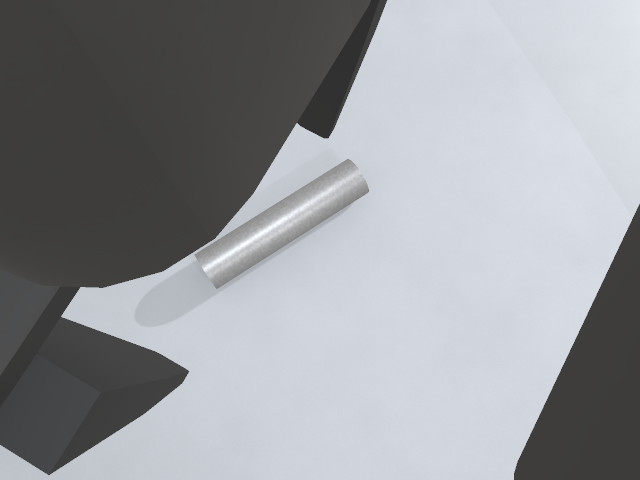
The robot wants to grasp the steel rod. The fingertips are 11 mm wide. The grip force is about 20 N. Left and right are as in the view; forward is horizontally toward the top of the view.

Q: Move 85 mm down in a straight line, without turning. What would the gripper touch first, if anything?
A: Nothing
